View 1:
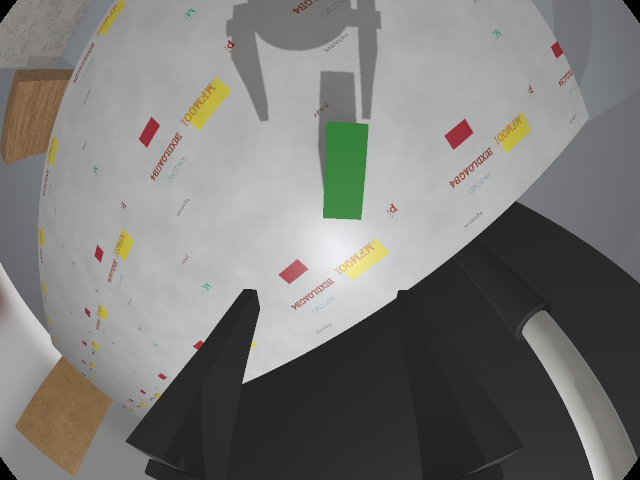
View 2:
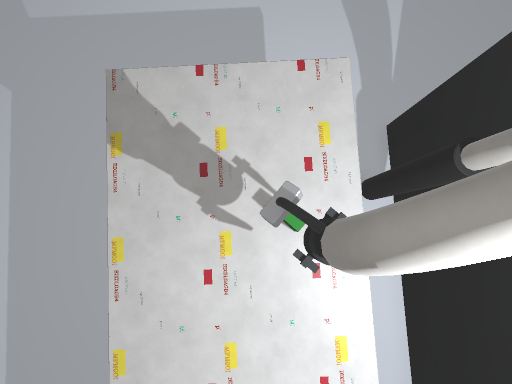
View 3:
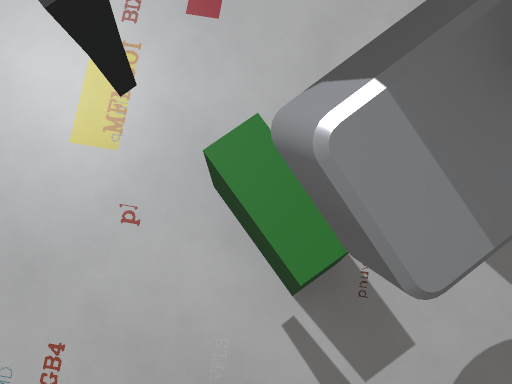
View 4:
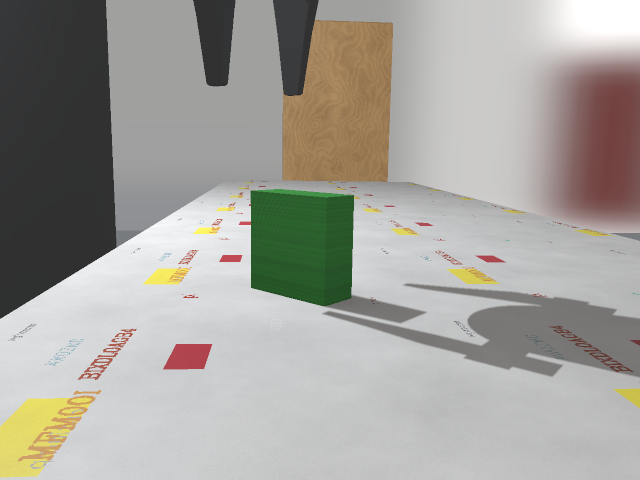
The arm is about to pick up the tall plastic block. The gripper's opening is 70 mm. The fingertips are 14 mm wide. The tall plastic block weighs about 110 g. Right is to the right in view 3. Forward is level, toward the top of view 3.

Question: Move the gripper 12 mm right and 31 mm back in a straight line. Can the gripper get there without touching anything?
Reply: Yes.
